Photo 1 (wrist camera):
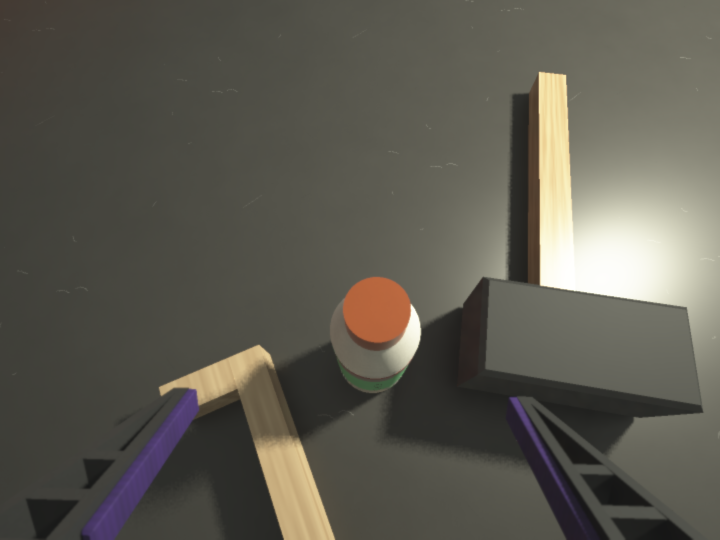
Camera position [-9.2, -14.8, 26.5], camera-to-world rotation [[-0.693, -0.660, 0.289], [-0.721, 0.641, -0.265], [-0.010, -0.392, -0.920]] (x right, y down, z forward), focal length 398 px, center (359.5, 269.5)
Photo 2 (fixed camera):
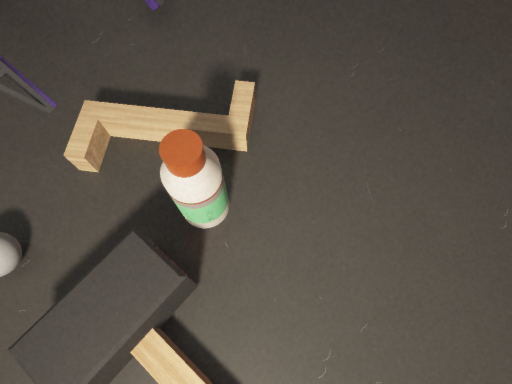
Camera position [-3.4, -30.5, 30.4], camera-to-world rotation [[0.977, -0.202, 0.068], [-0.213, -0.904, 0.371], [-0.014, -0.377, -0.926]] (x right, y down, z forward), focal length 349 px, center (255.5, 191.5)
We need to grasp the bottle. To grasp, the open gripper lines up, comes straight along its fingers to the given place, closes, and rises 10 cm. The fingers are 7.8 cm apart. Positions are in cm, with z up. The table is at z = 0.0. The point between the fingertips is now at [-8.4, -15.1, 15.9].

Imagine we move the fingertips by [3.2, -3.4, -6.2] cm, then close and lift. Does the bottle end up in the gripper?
Yes

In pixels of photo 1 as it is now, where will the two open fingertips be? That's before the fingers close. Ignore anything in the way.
[274, 302] and [450, 306]

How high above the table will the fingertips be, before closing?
9.7 cm
